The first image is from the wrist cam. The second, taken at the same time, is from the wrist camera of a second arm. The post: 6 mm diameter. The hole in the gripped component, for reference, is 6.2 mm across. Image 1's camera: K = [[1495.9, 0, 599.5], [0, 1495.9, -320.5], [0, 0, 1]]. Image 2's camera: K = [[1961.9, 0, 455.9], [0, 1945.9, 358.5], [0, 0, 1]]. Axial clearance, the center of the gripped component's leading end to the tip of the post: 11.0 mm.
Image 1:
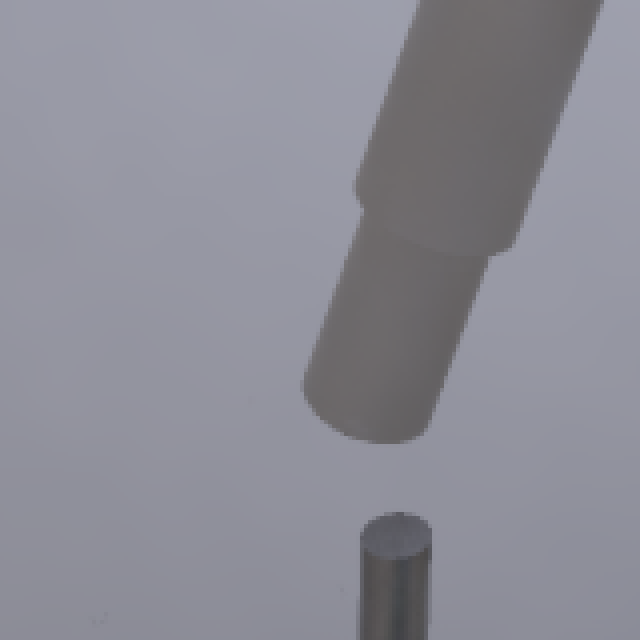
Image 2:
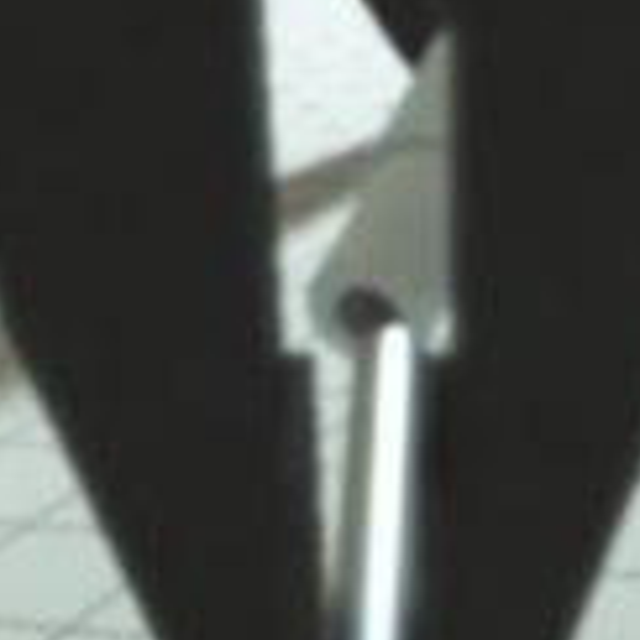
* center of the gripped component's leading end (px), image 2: (367, 316)
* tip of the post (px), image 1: (396, 535)
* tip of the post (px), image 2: (390, 361)
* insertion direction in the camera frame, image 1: [-0.04, 1.00, 0.09]
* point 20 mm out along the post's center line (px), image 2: (397, 243)
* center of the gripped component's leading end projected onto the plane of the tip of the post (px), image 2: (361, 385)
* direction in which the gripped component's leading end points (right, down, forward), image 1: [-0.34, 0.94, 0.08]
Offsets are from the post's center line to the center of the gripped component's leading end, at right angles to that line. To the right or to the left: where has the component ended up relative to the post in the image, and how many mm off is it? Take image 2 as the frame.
To the left, 2.1 mm
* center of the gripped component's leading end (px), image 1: (366, 401)
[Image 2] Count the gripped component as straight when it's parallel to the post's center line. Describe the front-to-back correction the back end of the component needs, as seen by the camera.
Leaning away from the camera
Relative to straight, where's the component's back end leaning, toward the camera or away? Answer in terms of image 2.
It's leaning toward the camera.
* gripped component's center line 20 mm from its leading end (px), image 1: (443, 187)
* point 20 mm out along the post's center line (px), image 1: (403, 308)
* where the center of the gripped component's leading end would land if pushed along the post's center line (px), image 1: (362, 525)
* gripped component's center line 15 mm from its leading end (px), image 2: (418, 221)
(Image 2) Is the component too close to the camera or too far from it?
Too far
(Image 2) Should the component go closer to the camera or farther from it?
Closer
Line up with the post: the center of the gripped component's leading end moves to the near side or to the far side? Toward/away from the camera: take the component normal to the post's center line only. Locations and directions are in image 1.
near side
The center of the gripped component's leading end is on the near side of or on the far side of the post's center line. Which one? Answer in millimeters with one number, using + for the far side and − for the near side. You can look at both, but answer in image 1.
1.5
